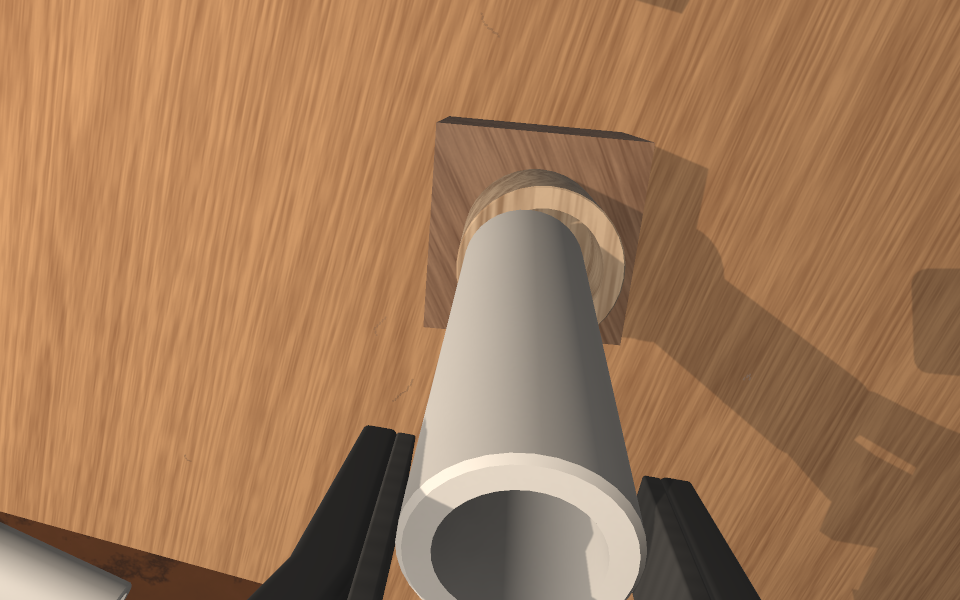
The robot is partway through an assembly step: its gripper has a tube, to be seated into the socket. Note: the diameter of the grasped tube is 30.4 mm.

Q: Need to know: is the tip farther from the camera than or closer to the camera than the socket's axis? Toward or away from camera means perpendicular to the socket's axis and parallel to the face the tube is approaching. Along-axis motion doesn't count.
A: closer
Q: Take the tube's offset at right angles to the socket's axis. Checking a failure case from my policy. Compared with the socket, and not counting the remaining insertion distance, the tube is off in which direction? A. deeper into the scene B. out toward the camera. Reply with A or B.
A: B
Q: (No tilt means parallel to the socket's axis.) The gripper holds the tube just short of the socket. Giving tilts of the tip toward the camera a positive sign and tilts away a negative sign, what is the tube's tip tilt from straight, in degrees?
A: +6°
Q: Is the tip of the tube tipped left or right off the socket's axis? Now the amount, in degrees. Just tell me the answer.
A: right, 4°
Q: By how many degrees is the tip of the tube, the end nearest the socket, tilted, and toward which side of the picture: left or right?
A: 4° to the right
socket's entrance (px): [540, 271]
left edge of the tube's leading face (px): [465, 276]
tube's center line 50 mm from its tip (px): [521, 370]
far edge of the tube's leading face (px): [533, 319]
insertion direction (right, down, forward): [0.03, -0.32, 0.95]
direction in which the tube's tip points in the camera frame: [0.07, -0.42, 0.90]
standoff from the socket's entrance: 2.0 mm
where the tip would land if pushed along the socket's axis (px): [523, 265]
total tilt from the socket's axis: 7°
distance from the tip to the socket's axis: 4.8 mm
